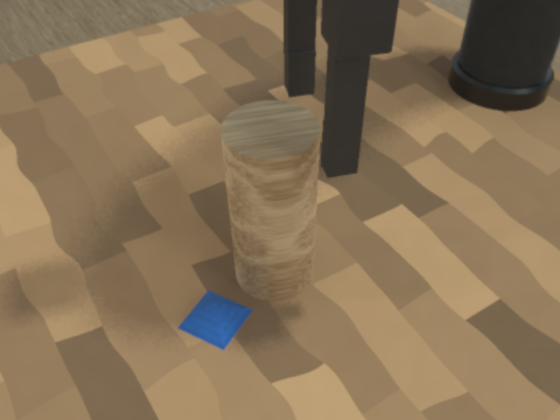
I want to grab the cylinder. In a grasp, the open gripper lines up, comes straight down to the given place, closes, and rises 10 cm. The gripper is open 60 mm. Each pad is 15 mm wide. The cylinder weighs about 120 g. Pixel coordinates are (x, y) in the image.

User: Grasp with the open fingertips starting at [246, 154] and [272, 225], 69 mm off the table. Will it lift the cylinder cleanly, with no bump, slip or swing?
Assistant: Yes.
